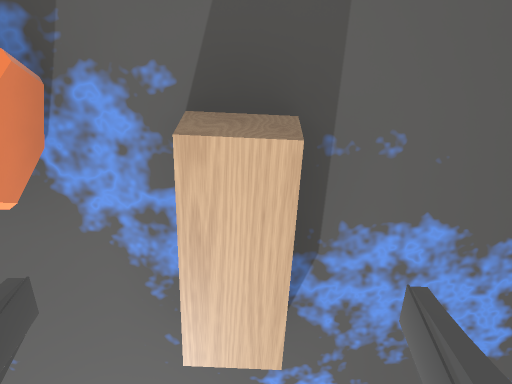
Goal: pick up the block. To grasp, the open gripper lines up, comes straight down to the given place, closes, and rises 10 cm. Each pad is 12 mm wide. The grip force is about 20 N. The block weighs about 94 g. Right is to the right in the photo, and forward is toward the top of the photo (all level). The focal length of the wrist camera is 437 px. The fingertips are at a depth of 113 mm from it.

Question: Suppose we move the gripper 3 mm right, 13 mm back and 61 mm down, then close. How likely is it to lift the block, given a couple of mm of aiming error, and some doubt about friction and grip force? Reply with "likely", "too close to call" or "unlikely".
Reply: too close to call

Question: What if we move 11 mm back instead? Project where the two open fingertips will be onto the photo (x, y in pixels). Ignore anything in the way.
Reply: (43, 326) and (396, 334)

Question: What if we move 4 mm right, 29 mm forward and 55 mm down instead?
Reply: (103, 120) and (383, 125)
